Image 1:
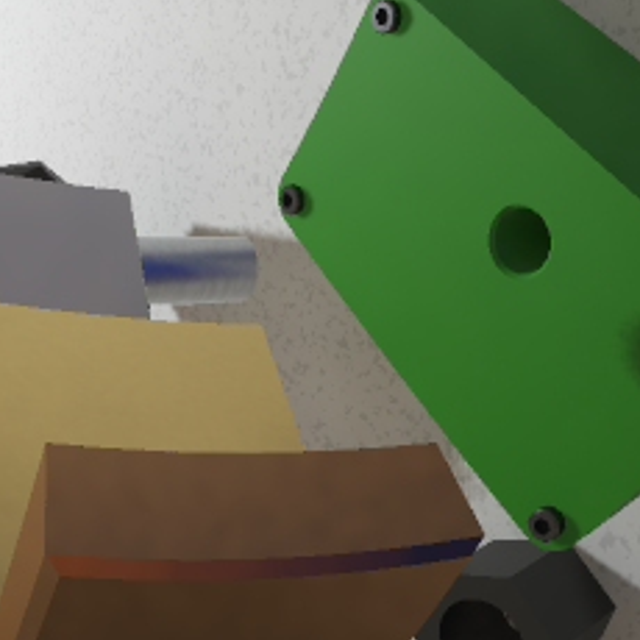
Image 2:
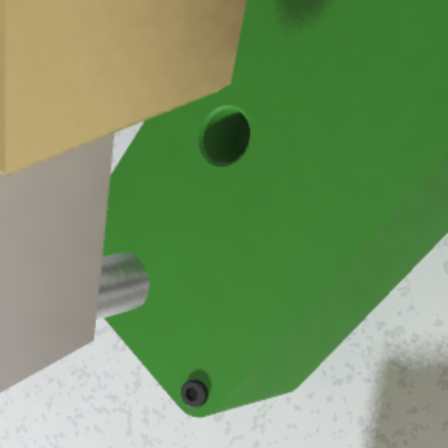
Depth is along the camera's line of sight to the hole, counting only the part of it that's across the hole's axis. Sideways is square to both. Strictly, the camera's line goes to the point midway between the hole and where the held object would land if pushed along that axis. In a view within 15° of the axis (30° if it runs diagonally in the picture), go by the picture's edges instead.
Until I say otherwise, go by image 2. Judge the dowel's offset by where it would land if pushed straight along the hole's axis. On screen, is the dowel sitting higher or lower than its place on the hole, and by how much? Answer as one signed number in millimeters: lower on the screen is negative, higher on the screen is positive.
-26.6 mm
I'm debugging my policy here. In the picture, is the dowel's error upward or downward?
Downward
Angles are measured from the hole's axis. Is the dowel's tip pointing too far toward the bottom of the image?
No
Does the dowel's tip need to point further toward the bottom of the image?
Yes
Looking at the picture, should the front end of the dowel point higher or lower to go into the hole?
lower
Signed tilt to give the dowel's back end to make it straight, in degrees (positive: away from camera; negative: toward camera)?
-6°
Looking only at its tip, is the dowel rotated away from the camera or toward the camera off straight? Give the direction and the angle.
Toward the camera, 6°
